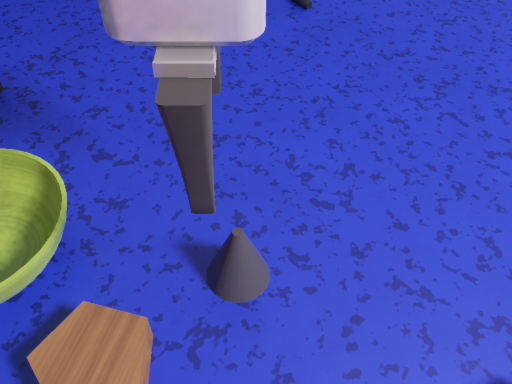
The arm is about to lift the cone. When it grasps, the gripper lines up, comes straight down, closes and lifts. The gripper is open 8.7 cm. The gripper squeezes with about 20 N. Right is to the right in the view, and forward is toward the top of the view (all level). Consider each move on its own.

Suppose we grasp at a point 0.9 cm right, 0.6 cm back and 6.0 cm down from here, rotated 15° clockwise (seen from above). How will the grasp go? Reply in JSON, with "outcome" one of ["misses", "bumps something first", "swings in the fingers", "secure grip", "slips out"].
{"outcome": "misses"}

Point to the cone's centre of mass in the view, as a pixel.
(238, 262)

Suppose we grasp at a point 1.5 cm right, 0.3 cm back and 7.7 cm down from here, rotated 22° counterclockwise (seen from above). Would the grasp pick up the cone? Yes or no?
Yes

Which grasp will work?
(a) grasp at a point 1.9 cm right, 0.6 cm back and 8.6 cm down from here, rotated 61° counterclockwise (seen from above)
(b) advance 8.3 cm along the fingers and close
(a)

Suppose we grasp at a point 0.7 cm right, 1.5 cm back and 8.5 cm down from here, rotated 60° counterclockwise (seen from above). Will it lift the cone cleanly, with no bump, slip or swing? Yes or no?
No

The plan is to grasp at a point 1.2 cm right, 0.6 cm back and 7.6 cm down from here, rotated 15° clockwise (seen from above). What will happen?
It's held firmly, and lifts cleanly.

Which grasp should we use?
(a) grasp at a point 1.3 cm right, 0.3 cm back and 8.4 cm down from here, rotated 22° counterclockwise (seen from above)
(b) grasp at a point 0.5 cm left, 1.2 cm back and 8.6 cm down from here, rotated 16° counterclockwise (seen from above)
(a)

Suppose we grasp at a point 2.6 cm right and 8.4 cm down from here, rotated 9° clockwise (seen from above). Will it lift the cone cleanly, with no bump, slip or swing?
No

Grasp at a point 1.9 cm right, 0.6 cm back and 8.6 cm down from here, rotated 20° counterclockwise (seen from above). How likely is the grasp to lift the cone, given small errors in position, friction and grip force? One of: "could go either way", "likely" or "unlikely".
could go either way
